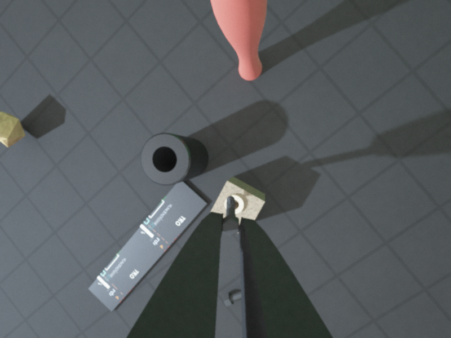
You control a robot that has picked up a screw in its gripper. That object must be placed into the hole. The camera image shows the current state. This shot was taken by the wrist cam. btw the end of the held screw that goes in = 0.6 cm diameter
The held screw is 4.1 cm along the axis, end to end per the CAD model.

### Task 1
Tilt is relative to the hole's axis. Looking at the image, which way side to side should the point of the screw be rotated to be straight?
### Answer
Right

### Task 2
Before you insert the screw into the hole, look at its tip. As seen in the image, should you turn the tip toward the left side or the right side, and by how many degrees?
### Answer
The right side, 8 degrees

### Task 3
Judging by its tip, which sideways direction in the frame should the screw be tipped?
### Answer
Right

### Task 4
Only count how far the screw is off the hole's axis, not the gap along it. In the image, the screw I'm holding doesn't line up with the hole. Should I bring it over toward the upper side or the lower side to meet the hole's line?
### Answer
lower

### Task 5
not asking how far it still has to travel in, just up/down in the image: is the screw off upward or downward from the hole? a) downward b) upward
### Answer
b

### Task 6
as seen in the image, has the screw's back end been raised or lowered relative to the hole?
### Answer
it's been lowered.

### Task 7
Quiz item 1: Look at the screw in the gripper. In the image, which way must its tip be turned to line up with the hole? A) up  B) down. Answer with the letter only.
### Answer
B

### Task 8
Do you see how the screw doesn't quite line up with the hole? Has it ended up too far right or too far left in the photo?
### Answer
It's ended up too far left.
